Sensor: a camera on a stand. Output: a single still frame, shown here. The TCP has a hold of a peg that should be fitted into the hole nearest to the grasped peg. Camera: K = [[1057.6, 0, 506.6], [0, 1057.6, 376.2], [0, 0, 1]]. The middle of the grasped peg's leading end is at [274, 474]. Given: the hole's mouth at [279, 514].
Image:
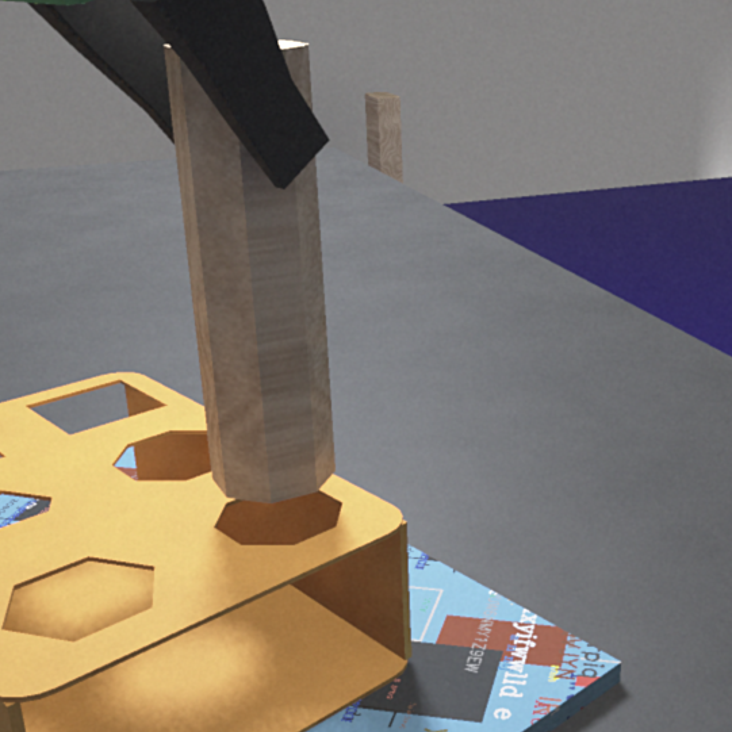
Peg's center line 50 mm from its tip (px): [261, 326]
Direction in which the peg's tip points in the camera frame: [0.00, 0.93, 0.37]
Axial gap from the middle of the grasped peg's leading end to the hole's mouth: 10.4 mm
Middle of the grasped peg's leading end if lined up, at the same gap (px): [277, 485]
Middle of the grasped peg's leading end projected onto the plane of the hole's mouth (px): [277, 503]
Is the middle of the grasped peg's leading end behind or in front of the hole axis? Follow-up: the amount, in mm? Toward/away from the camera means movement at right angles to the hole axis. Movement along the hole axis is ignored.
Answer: Behind, 7.5 mm
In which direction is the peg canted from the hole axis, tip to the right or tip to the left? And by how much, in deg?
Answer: 0°
